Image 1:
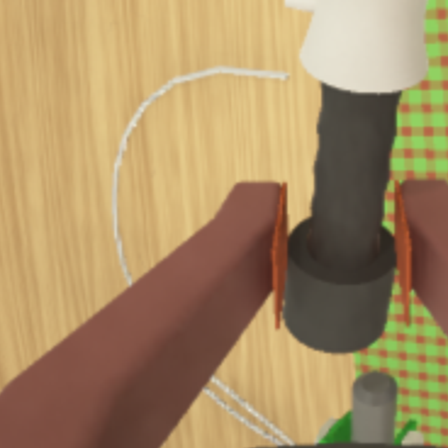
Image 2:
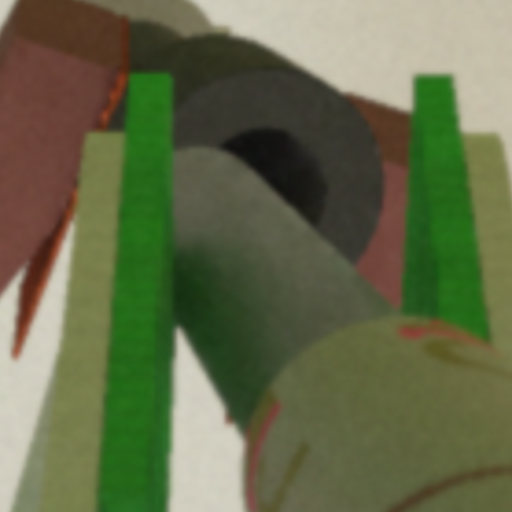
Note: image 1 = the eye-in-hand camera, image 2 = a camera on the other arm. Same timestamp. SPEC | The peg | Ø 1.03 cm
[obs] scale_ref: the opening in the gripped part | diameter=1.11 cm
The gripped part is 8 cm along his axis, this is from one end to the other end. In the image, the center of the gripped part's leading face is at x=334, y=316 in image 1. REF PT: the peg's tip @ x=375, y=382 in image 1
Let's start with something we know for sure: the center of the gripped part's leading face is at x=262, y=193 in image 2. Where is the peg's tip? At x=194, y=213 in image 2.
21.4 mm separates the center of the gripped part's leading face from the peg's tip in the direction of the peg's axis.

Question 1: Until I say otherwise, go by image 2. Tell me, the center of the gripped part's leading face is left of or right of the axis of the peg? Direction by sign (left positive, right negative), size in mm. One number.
-8.7
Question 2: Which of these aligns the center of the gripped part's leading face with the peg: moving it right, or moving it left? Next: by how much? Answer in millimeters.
left, 8.7 mm
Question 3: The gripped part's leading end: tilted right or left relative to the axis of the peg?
right
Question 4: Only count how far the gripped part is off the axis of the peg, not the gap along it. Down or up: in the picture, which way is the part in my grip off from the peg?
down
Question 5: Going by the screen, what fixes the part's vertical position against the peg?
Bring it higher
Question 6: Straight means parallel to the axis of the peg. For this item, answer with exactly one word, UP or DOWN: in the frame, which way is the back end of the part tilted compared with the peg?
UP
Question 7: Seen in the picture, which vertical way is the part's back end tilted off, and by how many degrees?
Up, 3°
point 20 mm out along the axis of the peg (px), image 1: x=378, y=323
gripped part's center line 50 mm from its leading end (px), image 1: x=358, y=111
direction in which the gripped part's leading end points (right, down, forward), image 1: [-0.06, 0.88, 0.47]
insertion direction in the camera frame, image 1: [0.02, 0.87, 0.49]
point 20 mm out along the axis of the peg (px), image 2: x=161, y=171
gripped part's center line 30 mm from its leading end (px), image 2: x=188, y=127
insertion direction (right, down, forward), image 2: [0.16, 0.16, -0.97]
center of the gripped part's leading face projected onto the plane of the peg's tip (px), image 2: x=311, y=240
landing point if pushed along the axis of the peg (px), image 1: x=335, y=380
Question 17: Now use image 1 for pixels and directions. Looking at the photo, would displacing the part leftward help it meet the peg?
No
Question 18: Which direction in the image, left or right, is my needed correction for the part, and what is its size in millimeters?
Right, 8.9 mm
